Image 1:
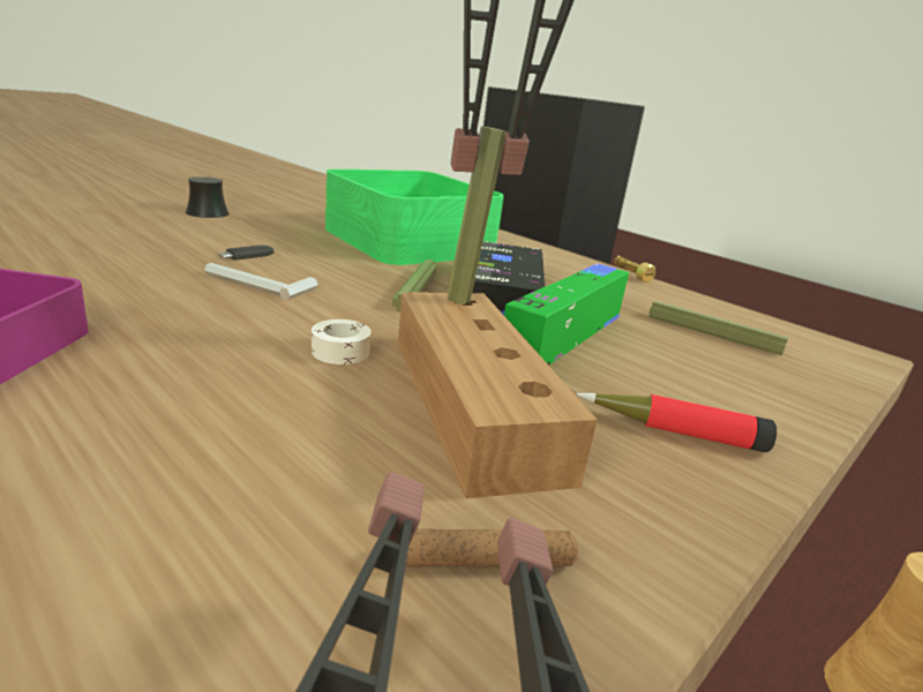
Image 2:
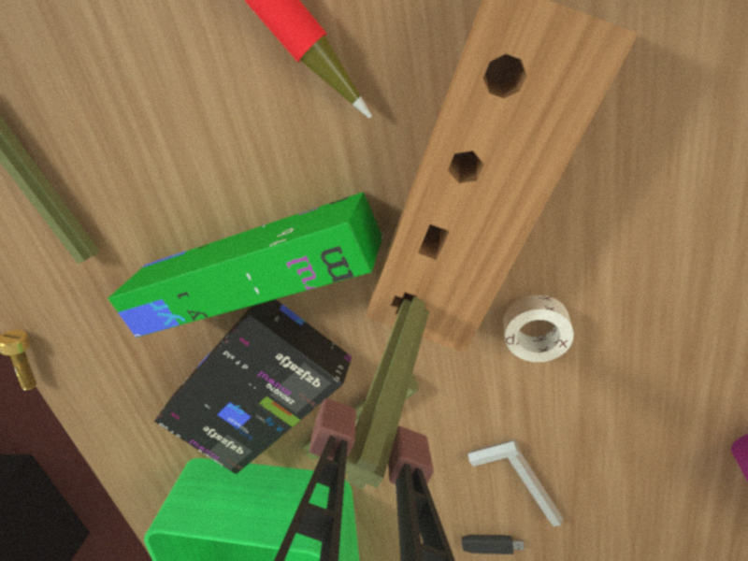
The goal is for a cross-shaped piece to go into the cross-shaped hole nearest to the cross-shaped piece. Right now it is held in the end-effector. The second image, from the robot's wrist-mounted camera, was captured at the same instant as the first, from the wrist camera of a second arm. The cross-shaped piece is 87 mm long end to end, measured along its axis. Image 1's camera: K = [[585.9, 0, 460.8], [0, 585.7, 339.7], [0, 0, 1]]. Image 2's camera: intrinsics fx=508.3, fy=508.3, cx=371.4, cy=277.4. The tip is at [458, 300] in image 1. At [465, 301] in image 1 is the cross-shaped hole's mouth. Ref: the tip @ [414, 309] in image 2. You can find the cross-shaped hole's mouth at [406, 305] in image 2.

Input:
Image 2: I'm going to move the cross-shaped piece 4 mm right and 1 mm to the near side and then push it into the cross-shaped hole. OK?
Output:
No. That move goes the wrong way. Tilt the cross-shaped piece's rear end 5° right, pivoting on its tip. Twist it 4° counterclockwise, as seen from its rear end. Shift the cross-shaped piece 4 mm left and 1 mm to the near side. Then push it straight in.

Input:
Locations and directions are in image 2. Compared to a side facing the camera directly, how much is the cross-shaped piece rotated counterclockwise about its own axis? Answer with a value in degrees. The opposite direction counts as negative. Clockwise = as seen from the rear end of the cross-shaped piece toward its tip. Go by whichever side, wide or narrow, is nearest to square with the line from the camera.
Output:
-9

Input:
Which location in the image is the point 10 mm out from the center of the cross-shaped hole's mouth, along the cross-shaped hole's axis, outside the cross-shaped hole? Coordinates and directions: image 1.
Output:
[467, 283]

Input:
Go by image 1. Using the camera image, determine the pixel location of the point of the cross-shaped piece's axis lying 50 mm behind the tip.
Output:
[477, 206]

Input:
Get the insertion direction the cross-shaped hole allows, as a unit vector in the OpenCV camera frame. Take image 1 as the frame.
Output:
[-0.11, 0.91, 0.40]

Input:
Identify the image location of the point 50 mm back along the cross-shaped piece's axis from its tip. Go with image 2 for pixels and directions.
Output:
[389, 387]

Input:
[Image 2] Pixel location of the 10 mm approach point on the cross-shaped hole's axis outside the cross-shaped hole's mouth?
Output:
[403, 319]

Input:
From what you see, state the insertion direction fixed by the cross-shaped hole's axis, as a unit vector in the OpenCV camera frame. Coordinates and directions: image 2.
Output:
[0.17, -0.50, 0.85]

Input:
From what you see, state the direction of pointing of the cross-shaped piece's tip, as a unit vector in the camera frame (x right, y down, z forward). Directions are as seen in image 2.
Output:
[0.24, -0.47, 0.85]

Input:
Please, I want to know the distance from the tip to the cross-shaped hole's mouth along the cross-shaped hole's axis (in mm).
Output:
1 mm

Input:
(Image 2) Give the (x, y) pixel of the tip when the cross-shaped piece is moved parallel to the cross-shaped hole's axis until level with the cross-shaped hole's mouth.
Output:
[414, 308]

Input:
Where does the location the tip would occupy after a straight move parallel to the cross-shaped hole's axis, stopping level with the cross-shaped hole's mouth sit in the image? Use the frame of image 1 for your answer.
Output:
[458, 301]

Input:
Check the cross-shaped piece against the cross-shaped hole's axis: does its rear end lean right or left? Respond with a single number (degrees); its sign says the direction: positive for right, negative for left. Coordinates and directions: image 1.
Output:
5

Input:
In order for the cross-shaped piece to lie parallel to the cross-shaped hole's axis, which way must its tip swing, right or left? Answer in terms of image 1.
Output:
right
